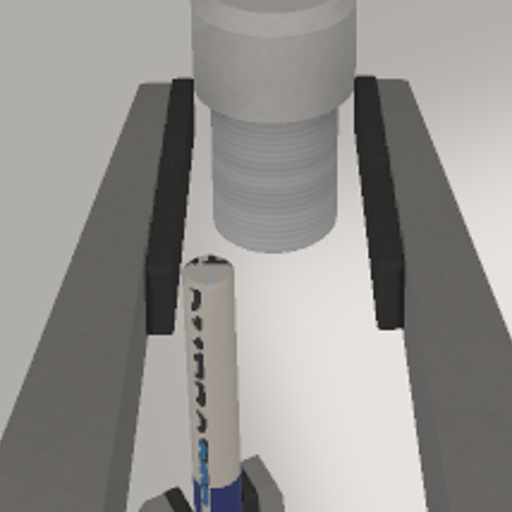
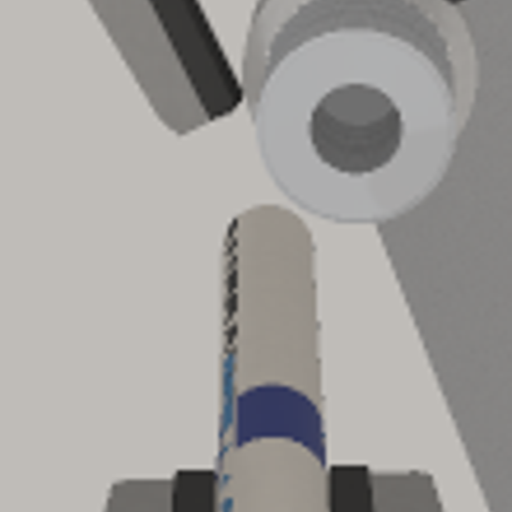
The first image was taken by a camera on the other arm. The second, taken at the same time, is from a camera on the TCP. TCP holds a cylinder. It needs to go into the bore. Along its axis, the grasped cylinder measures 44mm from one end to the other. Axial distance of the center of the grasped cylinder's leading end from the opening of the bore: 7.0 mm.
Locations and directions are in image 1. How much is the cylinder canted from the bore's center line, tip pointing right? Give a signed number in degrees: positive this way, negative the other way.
-1
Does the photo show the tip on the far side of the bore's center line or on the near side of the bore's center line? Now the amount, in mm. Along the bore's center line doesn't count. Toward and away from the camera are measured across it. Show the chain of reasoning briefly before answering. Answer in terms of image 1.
Image 1: tip at [207, 269], bore at [275, 219]
Image 2: tip at [267, 245], bore at [356, 129]
Let g be the gap along the axis, d the offset away from image 1's camera, and s the offset to the right in image 1
s ≈ -6.3 mm
In image 1 it looks 4.5 mm out along the axis: 0.82 g - 0.57 d - 0.01 s = 4.5
In image 2 it looks 6.6 mm out along the axis: 0.23 g + 0.85 d - 0.47 s = 6.6
Solving: g = 7.1 mm, d = 2.4 mm
So: Far side, 2.4 mm
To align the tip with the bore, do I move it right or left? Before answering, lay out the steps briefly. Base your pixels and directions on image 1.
Tip at [207, 269], bore at [275, 219]
Gap along the axis ≈ 7.0 mm
Pushed straight in, it lands at [206, 206]
Its miss has a component of 68.8 px left
Scale that way ≈ 10.95 px/mm
Offset = 68.8 / 10.95 = 6.3 mm
So: Right
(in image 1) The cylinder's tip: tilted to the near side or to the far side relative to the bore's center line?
Near side
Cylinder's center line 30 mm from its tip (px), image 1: [218, 496]
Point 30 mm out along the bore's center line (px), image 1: [276, 476]
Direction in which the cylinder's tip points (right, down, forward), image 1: [0.01, -0.89, -0.45]
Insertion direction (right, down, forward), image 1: [0.02, -0.93, -0.38]
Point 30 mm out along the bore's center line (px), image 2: [346, 277]
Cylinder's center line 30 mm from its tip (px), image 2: [272, 468]
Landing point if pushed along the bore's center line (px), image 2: [273, 212]
